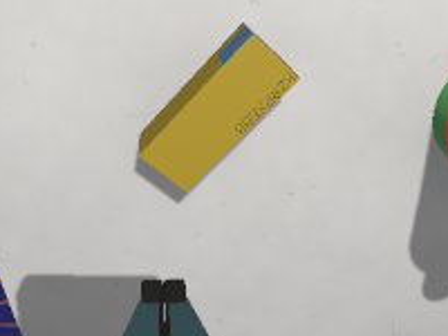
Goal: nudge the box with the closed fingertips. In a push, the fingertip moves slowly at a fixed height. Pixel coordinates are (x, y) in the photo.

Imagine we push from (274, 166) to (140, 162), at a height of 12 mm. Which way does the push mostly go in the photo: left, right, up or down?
left

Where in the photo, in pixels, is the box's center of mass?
(215, 107)

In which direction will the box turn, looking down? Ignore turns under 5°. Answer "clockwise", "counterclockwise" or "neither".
clockwise
